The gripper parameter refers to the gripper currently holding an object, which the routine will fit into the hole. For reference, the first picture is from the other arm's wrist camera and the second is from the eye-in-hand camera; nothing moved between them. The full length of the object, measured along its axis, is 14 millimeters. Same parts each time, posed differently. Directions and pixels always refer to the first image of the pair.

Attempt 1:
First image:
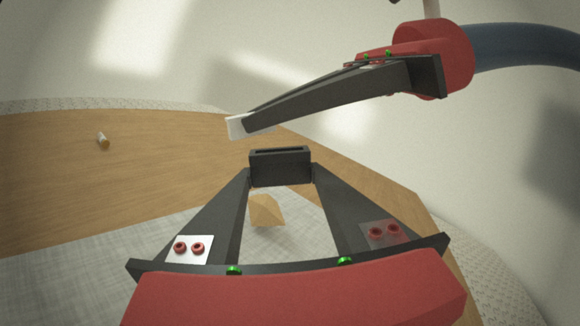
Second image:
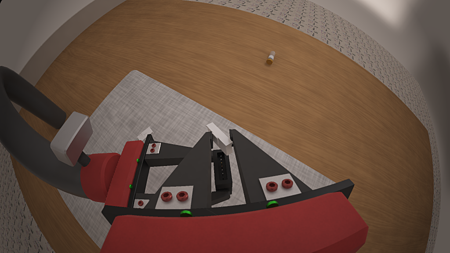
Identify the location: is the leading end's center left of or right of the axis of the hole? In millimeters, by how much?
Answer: Left, 16.5 mm
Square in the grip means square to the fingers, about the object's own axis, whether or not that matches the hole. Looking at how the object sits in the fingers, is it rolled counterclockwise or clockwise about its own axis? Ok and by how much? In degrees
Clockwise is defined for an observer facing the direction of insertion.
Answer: Counterclockwise, 29°
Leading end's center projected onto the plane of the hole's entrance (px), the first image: [255, 152]
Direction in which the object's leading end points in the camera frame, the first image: [0.05, 0.90, 0.44]

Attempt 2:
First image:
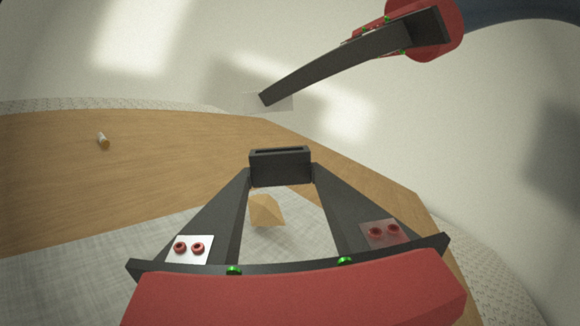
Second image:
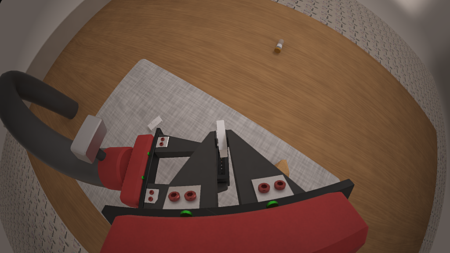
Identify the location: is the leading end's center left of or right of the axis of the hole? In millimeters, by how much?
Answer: Left, 5.1 mm
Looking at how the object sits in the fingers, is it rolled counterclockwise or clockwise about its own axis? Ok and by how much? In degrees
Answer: 0°
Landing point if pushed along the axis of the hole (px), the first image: [271, 149]
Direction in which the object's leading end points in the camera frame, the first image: [0.05, 0.92, 0.38]

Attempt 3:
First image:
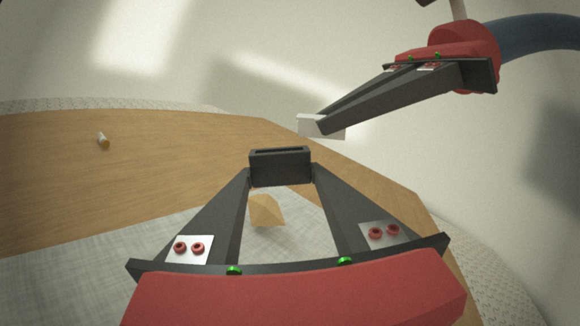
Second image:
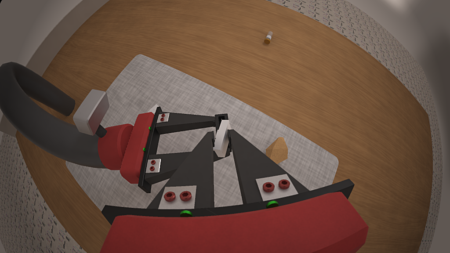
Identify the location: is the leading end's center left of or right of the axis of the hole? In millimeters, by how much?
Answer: Right, 29.4 mm
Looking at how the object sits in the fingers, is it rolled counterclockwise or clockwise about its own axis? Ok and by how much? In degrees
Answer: Clockwise, 19°
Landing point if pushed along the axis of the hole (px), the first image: [321, 146]
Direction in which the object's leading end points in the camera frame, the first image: [0.04, 0.81, 0.58]

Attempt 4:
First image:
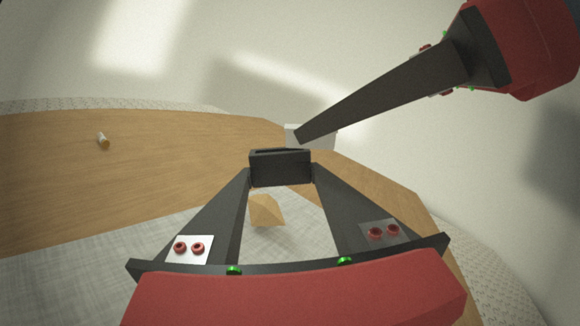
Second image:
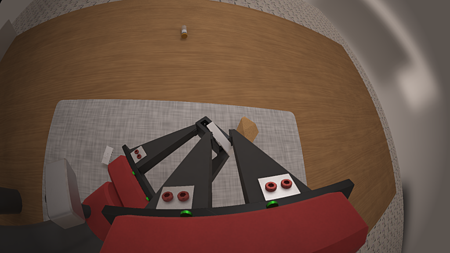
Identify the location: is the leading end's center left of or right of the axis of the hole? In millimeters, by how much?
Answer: Right, 20.9 mm
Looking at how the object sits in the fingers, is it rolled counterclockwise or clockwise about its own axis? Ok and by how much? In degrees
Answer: Counterclockwise, 30°
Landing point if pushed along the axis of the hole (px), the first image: [310, 149]
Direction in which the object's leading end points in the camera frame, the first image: [-0.01, 0.80, 0.60]

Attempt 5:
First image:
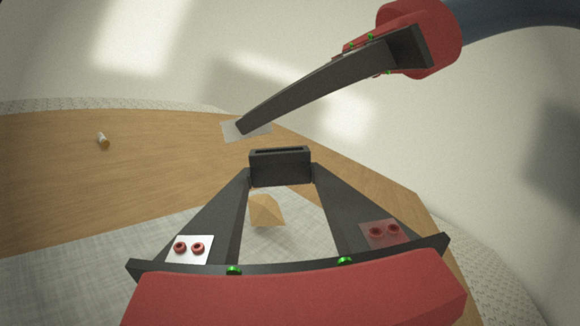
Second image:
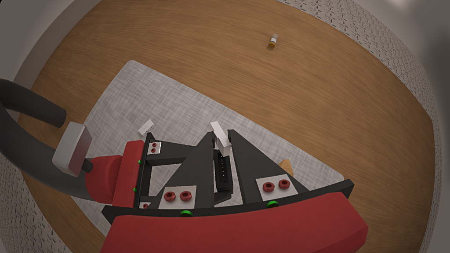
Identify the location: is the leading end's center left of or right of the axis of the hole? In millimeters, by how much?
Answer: Left, 19.4 mm
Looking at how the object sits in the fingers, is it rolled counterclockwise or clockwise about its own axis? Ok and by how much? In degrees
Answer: Counterclockwise, 19°
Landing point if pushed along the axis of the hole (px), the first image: [250, 152]
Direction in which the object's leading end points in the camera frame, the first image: [0.19, 0.94, 0.29]

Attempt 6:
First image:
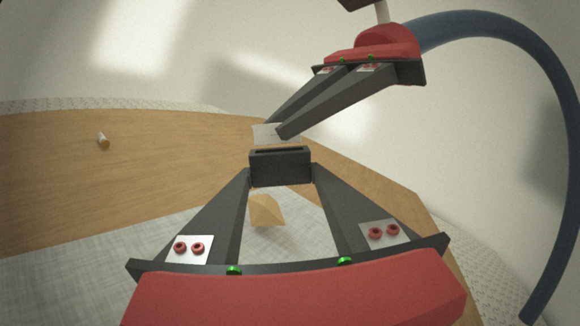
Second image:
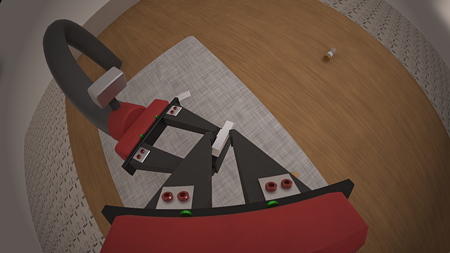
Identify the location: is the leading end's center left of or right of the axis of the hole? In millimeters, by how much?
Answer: Left, 0.6 mm
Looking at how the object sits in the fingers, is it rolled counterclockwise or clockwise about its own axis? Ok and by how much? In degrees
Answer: Clockwise, 29°
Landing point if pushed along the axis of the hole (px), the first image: [278, 147]
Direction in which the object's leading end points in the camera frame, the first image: [0.07, 0.97, 0.22]
